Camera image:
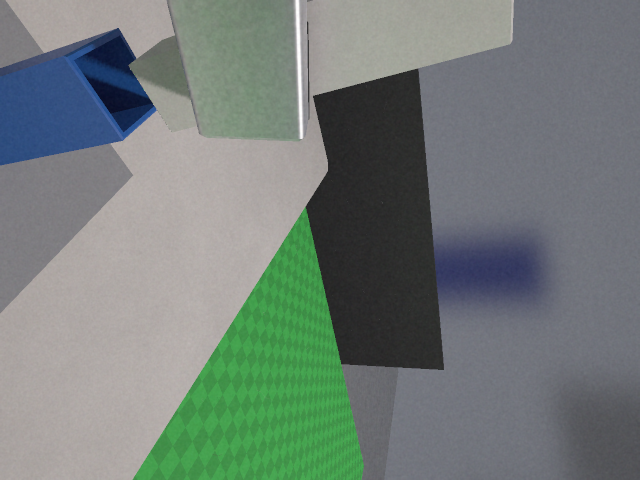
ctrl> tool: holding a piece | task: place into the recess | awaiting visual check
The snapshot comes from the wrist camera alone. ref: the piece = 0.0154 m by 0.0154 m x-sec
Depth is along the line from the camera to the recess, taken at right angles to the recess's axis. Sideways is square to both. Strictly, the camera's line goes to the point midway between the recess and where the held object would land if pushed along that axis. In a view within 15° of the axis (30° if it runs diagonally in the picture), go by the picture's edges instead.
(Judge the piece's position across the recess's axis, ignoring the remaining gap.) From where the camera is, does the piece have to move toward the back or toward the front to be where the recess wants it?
front

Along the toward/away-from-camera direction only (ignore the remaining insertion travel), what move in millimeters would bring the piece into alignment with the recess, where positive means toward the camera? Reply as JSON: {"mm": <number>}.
{"mm": 1}

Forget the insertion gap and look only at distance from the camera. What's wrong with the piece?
Too far from the camera.

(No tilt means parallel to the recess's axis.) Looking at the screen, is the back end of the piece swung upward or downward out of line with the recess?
upward

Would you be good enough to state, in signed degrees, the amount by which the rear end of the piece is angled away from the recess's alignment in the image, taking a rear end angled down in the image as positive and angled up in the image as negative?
-2°

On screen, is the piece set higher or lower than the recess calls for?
lower

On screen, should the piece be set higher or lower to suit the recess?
higher

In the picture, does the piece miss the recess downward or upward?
It misses downward in the picture.

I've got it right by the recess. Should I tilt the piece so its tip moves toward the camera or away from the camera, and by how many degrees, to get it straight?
Tip away from the camera, 3°
